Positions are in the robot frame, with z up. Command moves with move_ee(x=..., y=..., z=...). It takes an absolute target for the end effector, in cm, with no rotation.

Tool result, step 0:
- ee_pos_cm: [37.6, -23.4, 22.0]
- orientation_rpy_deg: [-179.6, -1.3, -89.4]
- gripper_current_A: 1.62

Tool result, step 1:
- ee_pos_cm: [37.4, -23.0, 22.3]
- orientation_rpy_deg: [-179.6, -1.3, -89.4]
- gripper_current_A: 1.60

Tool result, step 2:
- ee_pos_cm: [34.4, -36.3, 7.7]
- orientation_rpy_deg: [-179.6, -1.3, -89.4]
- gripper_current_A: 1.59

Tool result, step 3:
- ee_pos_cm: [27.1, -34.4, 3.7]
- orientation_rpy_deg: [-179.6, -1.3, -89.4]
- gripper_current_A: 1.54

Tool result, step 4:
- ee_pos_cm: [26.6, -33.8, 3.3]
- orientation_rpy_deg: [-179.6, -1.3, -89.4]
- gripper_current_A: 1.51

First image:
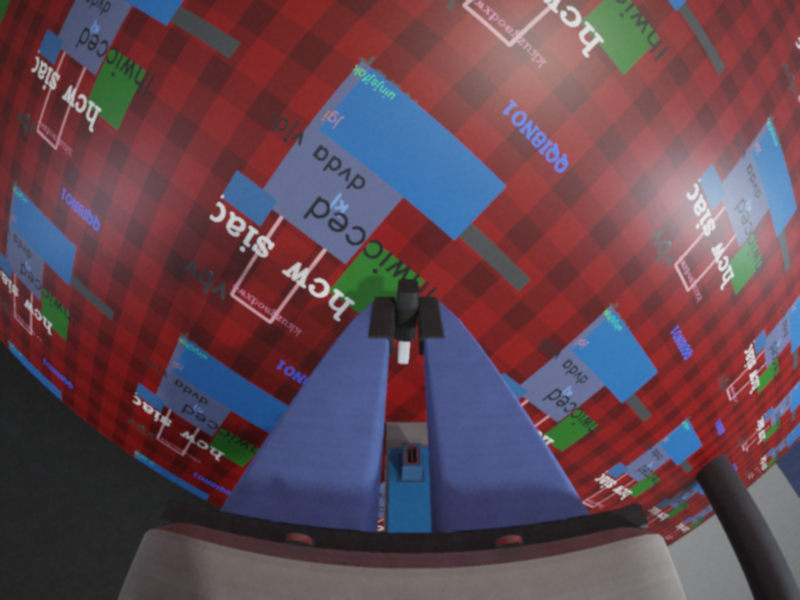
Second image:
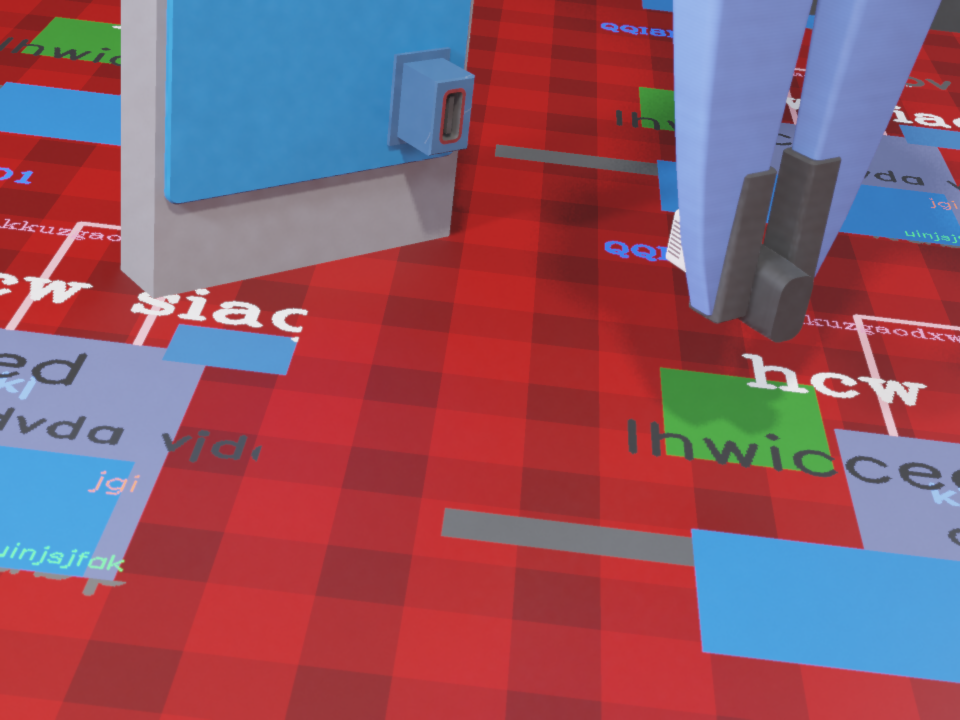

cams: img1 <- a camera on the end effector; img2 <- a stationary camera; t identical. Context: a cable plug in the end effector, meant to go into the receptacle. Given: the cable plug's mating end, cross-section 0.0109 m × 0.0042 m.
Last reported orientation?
[-179.6, -1.3, -89.4]
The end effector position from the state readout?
[26.6, -33.8, 3.3]
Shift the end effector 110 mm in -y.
move_ee(x=26.6, y=-44.8, z=3.3)
